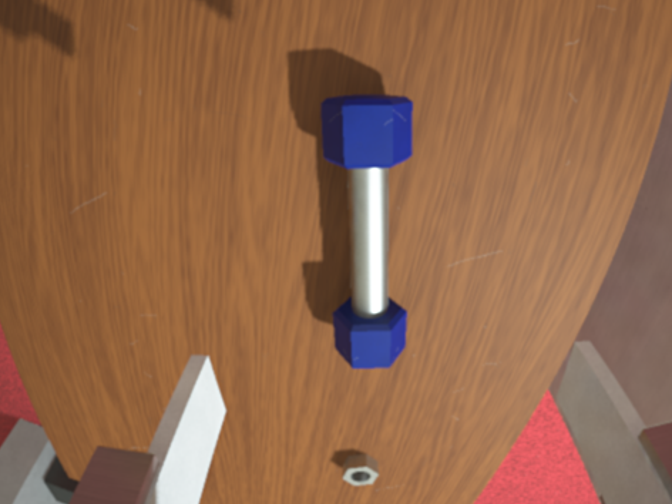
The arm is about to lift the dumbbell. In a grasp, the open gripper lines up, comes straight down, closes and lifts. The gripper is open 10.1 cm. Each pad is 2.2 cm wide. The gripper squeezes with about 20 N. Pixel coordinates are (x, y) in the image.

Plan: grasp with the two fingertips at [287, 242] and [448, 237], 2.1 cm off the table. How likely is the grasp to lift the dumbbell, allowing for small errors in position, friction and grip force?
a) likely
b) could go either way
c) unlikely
a
